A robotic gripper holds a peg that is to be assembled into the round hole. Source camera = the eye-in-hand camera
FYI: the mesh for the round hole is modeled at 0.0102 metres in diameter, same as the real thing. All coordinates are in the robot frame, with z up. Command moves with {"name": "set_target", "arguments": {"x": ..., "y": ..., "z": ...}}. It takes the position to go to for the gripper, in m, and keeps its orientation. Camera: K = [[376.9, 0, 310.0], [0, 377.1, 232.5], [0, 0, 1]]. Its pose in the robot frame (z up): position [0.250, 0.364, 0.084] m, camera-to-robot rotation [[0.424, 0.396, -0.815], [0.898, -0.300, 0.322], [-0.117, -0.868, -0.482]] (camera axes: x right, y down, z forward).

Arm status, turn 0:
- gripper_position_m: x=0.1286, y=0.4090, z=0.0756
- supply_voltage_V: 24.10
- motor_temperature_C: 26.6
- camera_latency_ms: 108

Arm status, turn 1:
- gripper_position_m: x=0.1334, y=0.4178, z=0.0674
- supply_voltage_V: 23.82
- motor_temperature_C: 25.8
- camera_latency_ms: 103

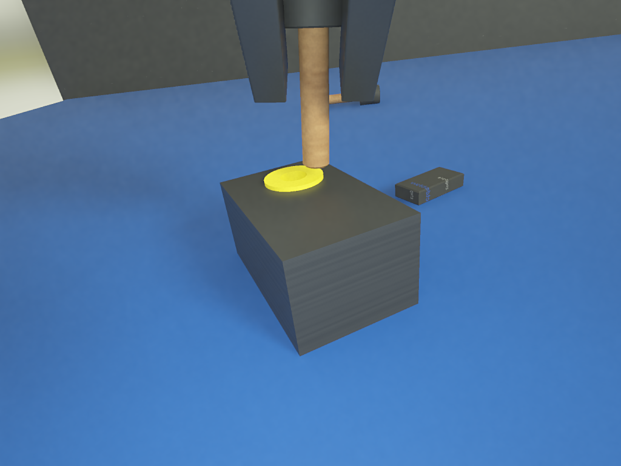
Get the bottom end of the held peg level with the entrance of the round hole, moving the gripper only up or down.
{"name": "set_target", "arguments": {"x": 0.1334, "y": 0.4178, "z": 0.0633}}
